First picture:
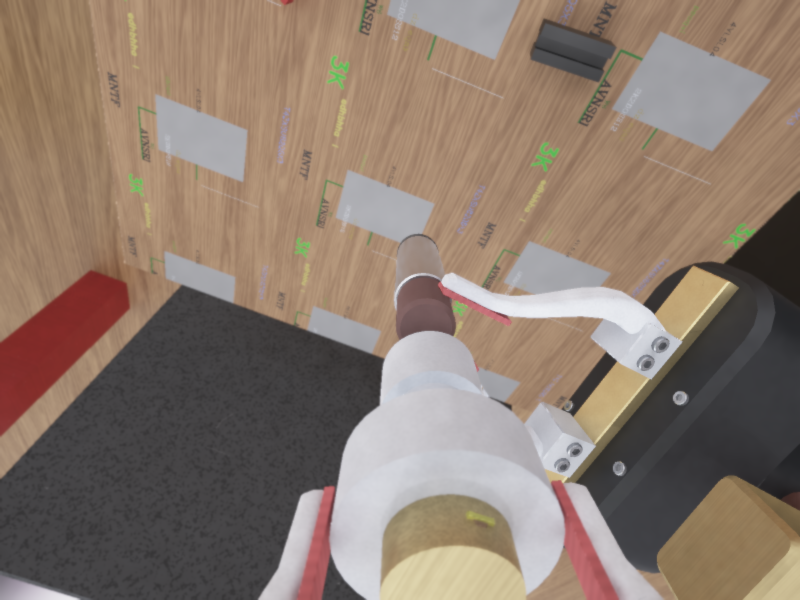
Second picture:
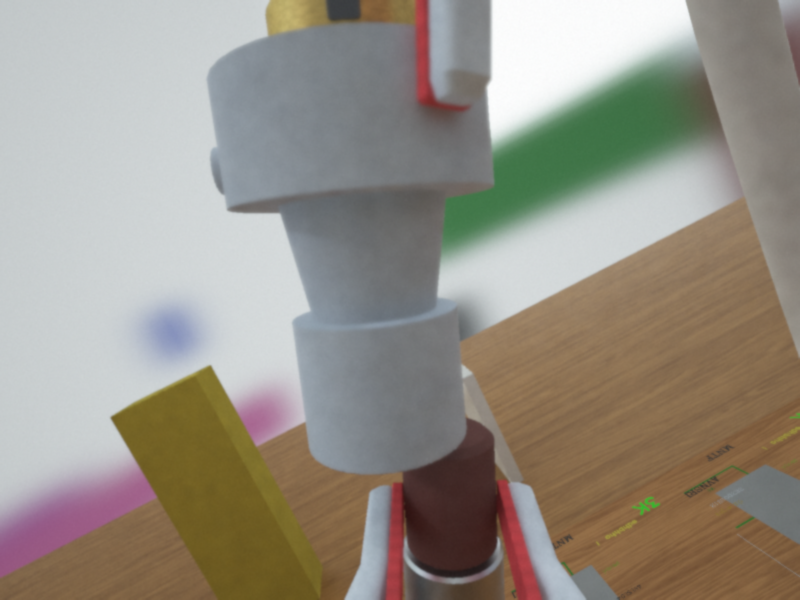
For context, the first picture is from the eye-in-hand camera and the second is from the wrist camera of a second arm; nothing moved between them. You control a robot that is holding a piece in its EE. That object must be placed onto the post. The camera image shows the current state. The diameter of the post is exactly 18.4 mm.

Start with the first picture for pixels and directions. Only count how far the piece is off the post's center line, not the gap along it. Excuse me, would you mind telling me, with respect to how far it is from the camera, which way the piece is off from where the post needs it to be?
Too far from the camera
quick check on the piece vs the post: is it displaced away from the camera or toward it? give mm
away from the camera, 13.0 mm
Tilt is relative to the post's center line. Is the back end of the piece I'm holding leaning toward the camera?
No.
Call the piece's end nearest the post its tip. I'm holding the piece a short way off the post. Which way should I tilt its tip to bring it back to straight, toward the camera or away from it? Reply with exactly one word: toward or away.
away
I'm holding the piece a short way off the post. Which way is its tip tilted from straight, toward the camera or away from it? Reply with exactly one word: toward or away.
toward
